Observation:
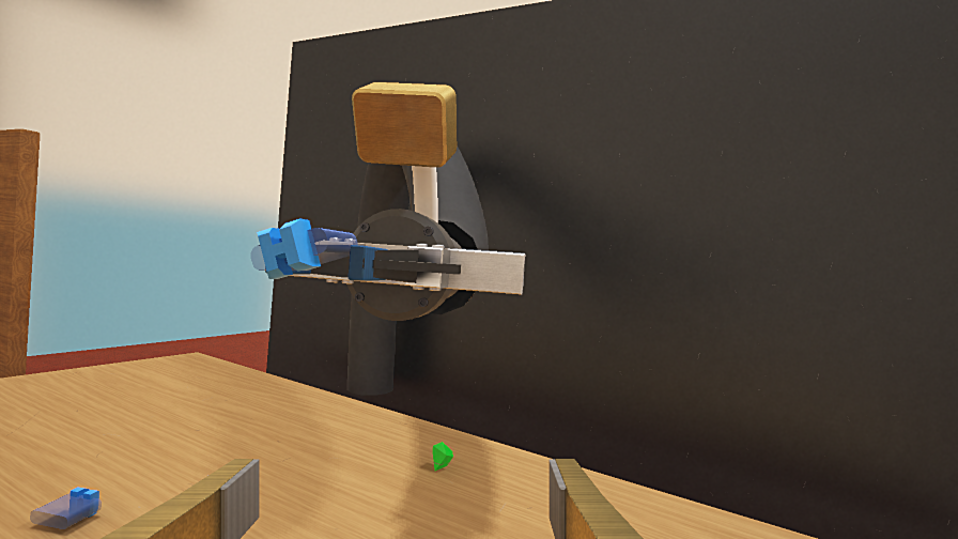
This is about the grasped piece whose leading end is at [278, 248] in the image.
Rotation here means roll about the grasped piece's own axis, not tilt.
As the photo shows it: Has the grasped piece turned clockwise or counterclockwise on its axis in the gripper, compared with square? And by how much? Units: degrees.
20° counterclockwise
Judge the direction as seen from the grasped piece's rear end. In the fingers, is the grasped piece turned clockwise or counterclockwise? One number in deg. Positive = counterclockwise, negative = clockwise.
-20
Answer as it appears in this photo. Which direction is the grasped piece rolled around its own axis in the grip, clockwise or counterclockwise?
Counterclockwise
